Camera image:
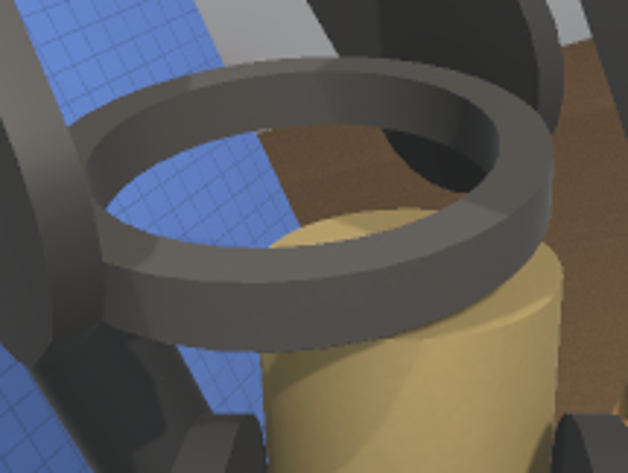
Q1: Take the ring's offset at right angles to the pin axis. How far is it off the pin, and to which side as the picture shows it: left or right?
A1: 7.8 mm to the left
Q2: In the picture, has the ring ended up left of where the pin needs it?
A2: Yes
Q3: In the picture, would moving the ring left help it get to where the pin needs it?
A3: No
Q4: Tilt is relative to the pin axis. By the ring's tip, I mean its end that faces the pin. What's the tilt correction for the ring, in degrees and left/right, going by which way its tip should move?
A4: 2° left
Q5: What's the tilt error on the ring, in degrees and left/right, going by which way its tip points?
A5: 2° right
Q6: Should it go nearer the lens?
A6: Yes
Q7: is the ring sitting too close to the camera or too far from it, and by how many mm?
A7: too far from the camera, 6.1 mm
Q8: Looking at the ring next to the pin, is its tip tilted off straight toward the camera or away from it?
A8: Its tip is tilted off away from the camera.
